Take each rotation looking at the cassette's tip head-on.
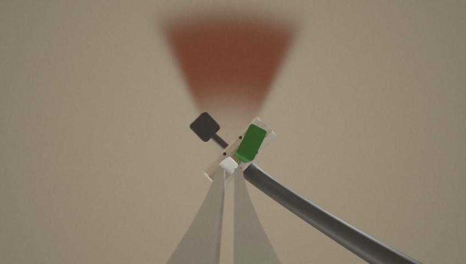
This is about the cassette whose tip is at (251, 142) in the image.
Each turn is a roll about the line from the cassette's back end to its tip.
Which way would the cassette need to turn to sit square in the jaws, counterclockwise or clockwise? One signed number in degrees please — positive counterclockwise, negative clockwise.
-17
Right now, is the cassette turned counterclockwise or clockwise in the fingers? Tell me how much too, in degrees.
17° counterclockwise
